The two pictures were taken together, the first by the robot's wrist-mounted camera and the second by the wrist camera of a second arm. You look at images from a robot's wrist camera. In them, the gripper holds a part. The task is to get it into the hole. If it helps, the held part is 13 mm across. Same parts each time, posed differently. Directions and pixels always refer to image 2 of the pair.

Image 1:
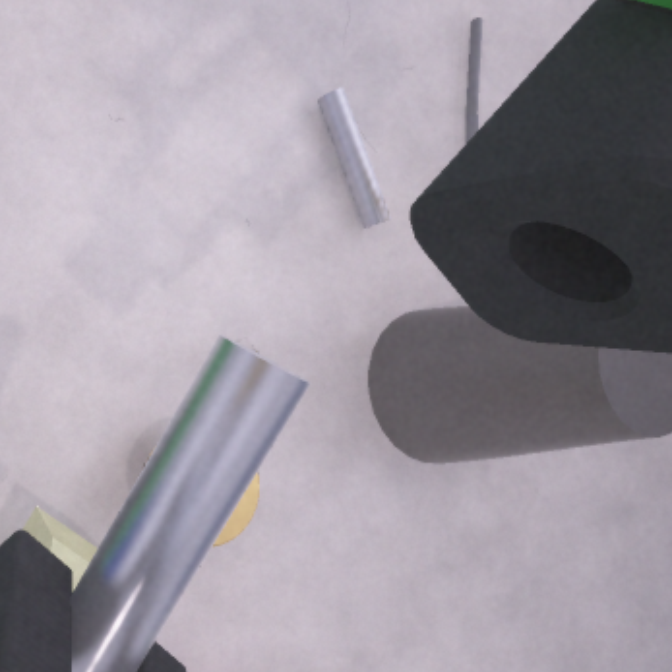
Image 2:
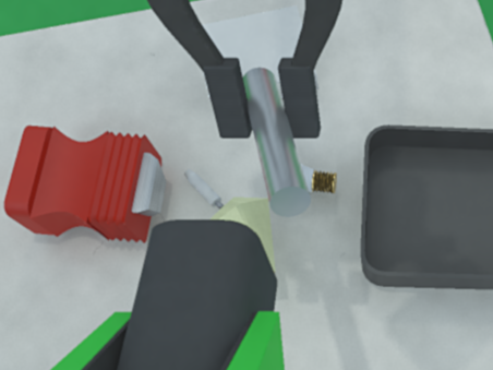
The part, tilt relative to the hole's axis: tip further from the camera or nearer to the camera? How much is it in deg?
15° nearer
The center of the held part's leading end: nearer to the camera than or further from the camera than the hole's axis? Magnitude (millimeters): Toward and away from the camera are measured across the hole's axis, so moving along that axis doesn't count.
9.3 mm further
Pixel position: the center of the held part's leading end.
(290, 202)
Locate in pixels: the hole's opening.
(222, 256)
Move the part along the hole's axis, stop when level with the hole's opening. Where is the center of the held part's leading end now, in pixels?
(281, 279)

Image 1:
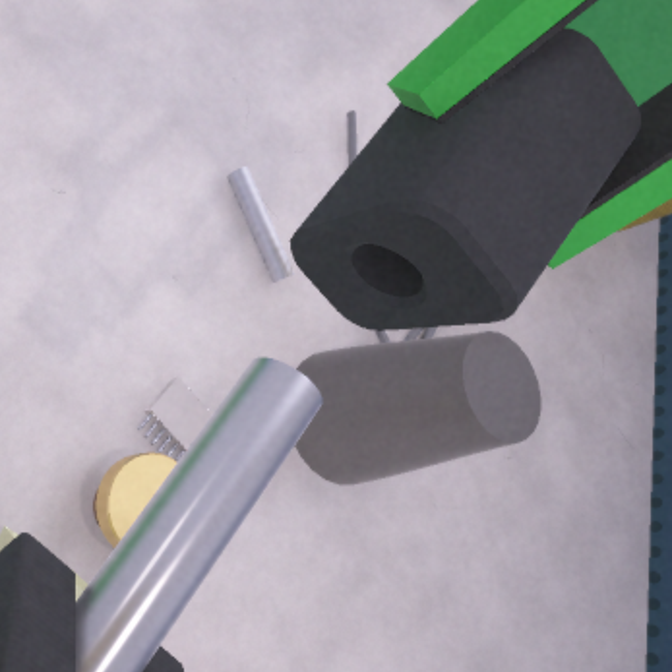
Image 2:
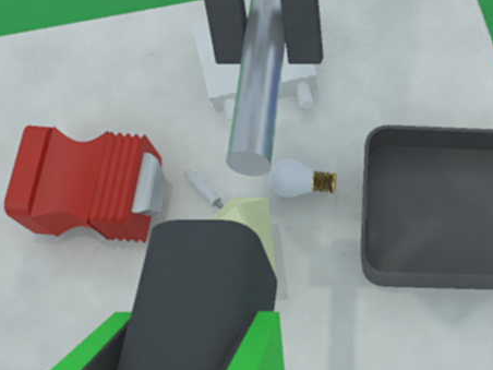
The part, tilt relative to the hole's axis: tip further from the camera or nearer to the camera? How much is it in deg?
4° further
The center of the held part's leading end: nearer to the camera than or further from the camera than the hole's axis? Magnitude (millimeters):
4.8 mm nearer
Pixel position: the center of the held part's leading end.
(248, 164)
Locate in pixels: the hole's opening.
(222, 256)
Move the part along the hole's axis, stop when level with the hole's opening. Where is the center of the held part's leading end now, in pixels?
(234, 249)

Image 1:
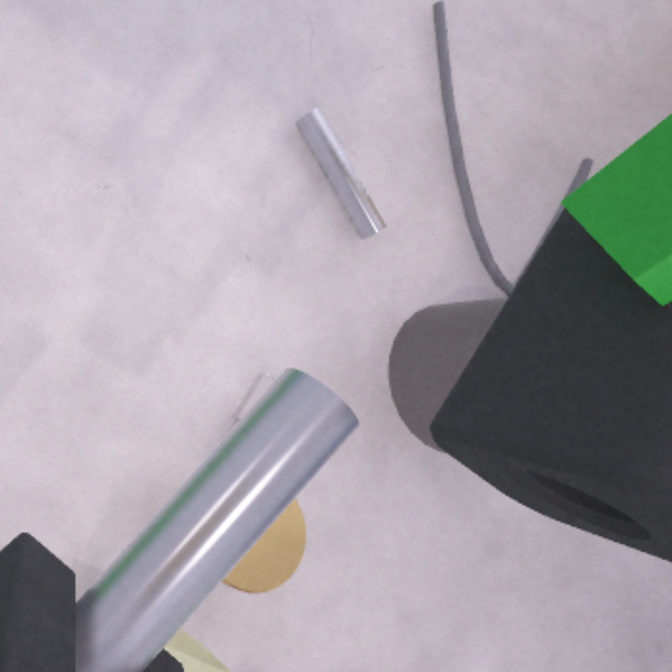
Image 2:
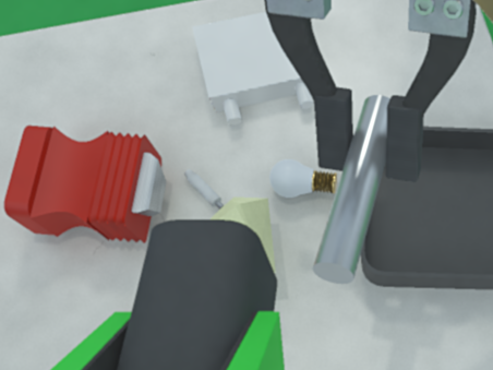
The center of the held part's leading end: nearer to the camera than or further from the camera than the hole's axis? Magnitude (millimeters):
10.2 mm further
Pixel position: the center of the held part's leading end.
(333, 273)
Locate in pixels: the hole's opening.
(222, 256)
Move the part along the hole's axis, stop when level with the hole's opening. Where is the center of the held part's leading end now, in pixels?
(332, 285)

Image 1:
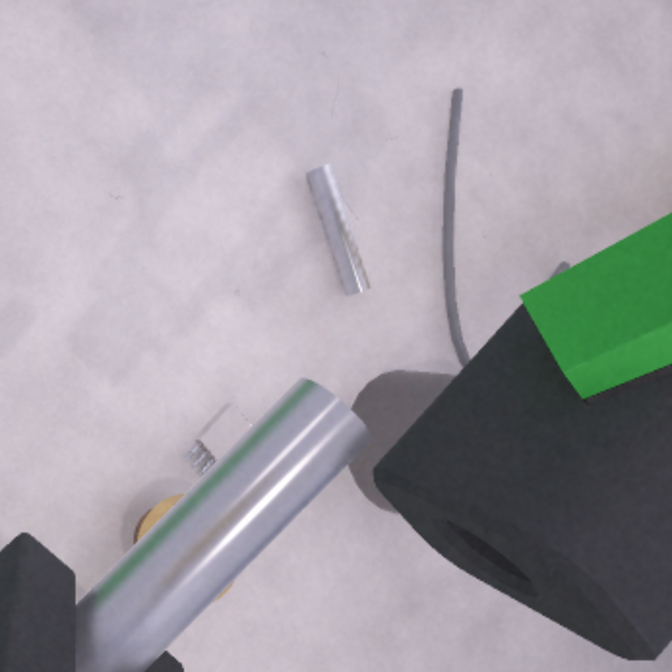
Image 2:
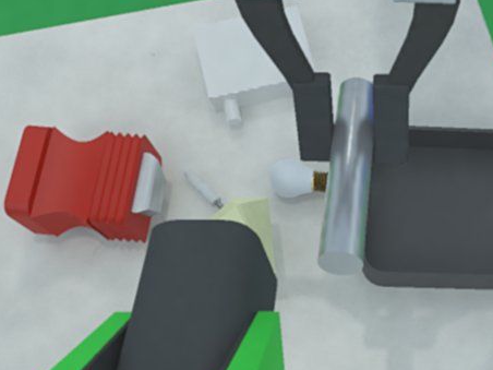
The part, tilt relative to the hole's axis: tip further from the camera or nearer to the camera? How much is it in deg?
2° nearer
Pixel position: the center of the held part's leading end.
(340, 263)
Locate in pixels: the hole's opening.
(222, 256)
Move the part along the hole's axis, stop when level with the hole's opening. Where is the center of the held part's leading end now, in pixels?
(340, 264)

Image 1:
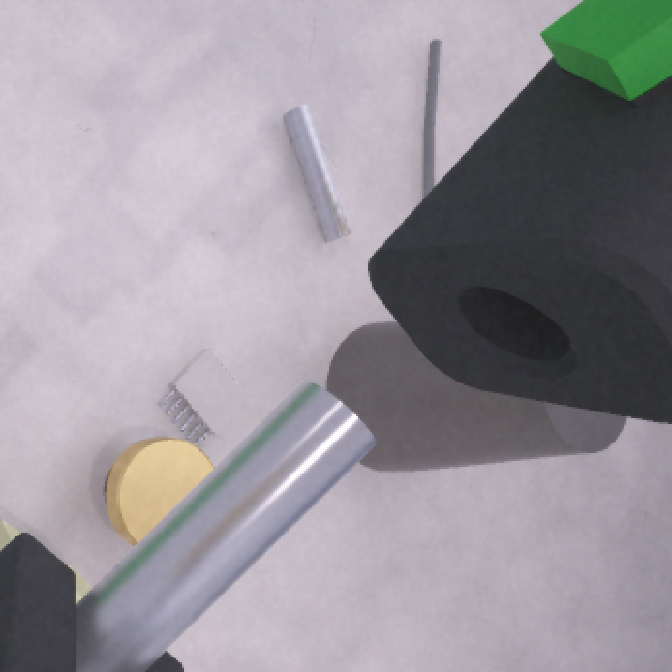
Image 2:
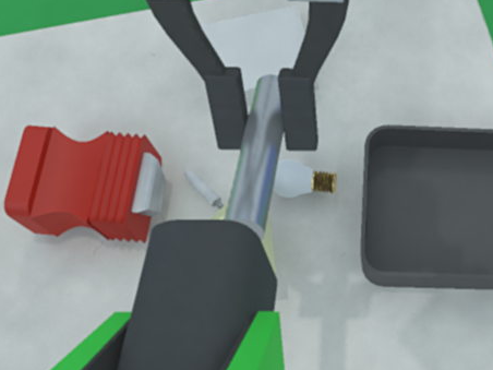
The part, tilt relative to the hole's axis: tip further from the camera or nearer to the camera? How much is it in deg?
6° nearer
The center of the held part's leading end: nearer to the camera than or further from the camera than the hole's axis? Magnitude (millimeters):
13.6 mm further
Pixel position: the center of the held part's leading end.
(243, 232)
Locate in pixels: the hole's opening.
(222, 256)
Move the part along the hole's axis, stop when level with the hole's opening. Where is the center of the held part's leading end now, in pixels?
(235, 280)

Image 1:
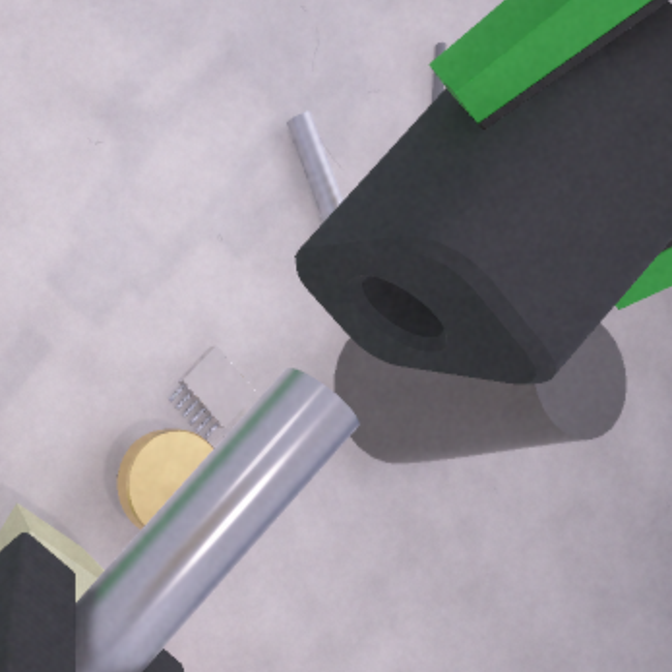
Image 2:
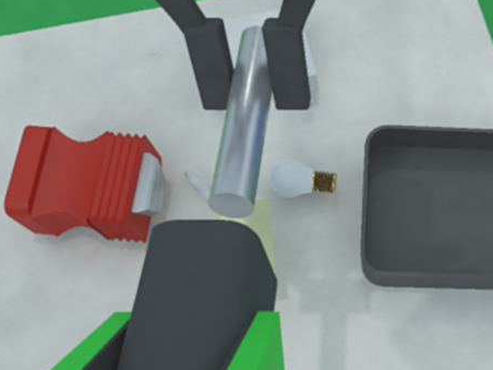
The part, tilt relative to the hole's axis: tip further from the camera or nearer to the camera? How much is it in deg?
0°
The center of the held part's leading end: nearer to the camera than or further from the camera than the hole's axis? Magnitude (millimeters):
0.0 mm
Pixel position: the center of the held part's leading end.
(231, 206)
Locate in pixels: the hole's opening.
(222, 256)
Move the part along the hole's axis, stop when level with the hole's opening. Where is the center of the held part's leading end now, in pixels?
(222, 256)
